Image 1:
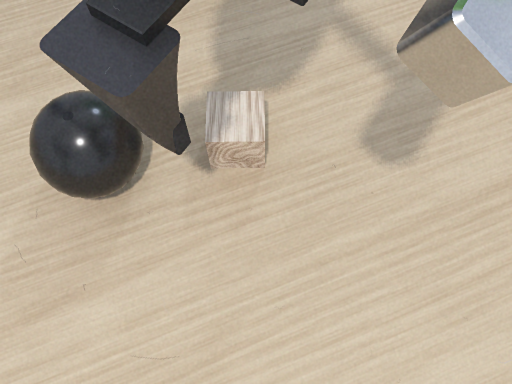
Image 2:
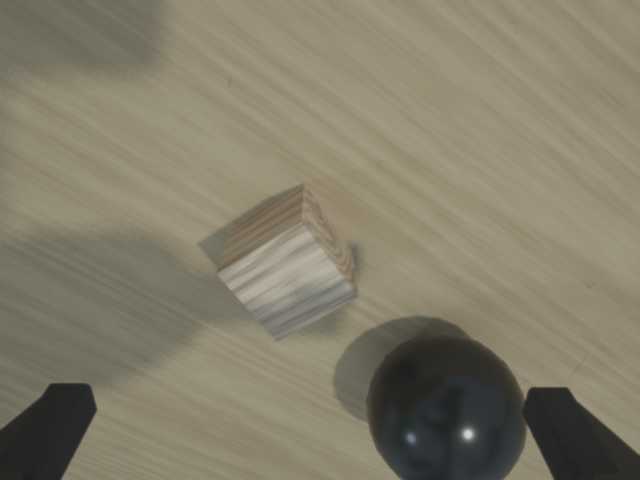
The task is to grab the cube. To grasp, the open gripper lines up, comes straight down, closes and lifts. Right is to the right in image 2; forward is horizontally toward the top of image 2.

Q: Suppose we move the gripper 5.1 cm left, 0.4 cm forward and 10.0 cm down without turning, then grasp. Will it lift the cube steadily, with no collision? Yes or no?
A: No
